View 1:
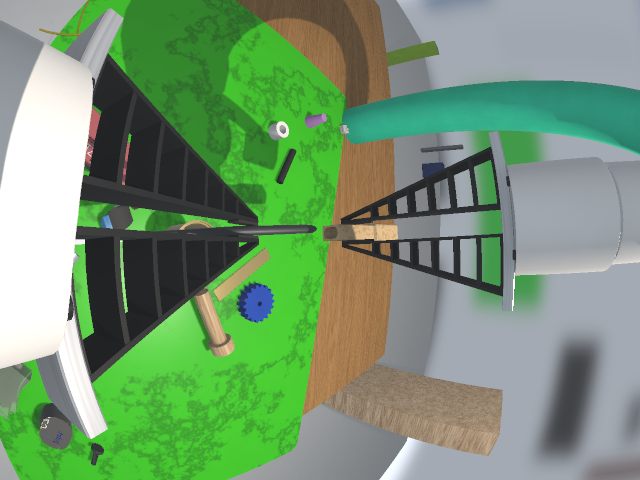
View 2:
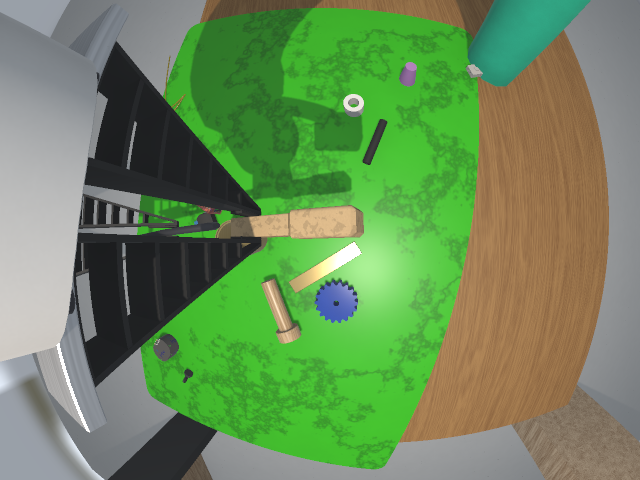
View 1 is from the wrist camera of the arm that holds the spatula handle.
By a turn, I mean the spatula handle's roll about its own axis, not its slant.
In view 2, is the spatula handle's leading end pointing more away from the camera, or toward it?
toward
